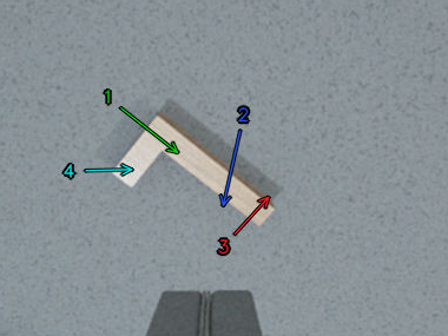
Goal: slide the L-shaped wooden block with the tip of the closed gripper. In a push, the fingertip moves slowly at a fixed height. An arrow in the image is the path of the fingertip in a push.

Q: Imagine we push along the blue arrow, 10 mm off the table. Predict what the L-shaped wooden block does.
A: It slides, and turns clockwise by about 30° (seen from above).
